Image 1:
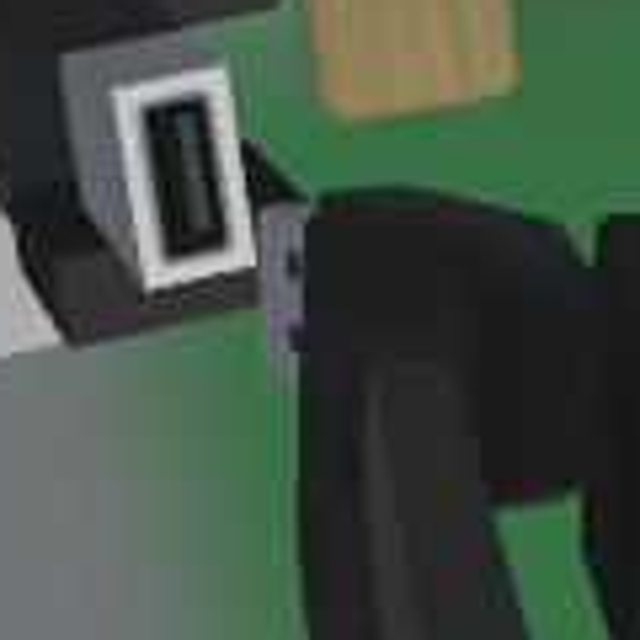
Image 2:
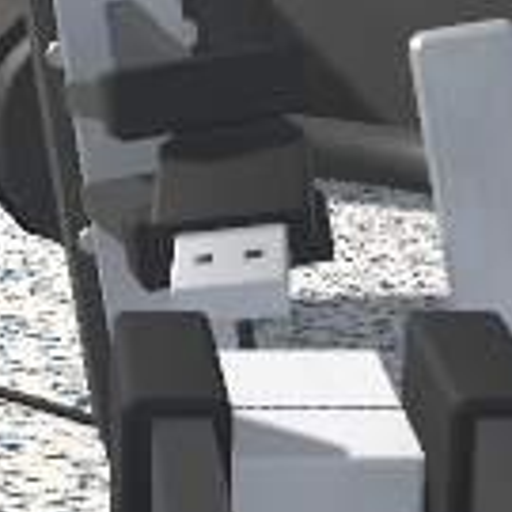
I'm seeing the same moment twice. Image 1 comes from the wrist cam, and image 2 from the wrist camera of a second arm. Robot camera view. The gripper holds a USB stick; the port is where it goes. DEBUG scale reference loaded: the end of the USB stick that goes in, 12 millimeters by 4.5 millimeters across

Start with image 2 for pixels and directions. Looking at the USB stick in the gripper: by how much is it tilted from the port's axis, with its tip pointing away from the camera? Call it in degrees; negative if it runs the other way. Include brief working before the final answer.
Tip at (230, 303)
30 mm back along its center line: (235, 169)
If it were straight, that would be at (205, 215)
The difference has a component of 37.8 px toward the camera
At about 8.12 px/mm, that's 37.8 / 8.12 = 4.7 mm
Its back end leans asin(4.7 / 30) = 9° that way, so its tip points away from the camera
Final answer: 9
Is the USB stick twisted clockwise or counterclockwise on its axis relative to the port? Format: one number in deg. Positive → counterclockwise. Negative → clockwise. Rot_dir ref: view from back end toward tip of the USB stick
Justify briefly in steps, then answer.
Across its tip, its midline runs from (173, 309) to (288, 297)
Matched to the port, that would run from (172, 300) to (289, 306)
So it's rolled about 10° clockwise
Final answer: -10
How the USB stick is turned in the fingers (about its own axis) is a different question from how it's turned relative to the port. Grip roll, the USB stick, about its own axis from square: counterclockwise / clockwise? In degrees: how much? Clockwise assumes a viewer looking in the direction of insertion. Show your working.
Across its tip, its midline runs from (173, 309) to (288, 297)
Square in the fingers, that would run from (174, 311) to (288, 295)
So it's rolled about 3° counterclockwise
Final answer: counterclockwise, 3 deg
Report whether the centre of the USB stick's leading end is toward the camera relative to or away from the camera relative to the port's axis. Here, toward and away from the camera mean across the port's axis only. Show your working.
Image 2: tip at (230, 303), port at (284, 397)
Image 1: tip at (286, 287), port at (185, 178)
Let g be the gap along the axis, d the offset away from image 2's camera, and s the offset to the right in image 2
s ≈ -2.4 mm
In image 2 it looks 10.7 mm out along the axis: 0.4 g - 0.92 d - 0.01 s = 10.7
In image 1 it looks 0.2 mm across the axis (right is positive): -0.66 d + 0.75 s = 0.2
Solving: g = 19.7 mm, d = -3.0 mm
Final answer: toward
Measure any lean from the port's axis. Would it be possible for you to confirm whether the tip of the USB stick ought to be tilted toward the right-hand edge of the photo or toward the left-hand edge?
It ought to be tilted toward the right-hand edge.
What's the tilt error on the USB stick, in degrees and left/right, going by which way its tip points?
10° left
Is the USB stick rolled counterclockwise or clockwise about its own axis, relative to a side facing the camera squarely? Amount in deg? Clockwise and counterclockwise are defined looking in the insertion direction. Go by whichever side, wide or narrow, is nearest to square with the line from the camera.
clockwise, 10 deg
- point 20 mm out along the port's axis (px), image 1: (253, 253)
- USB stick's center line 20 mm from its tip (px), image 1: (422, 333)
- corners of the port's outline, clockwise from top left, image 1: (141, 109), (204, 95), (228, 246), (166, 260)
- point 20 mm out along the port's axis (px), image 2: (260, 321)
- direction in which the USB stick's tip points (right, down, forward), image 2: [-0.11, 0.38, -0.92]
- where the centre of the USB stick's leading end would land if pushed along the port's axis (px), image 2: (252, 376)
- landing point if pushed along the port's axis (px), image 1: (216, 209)
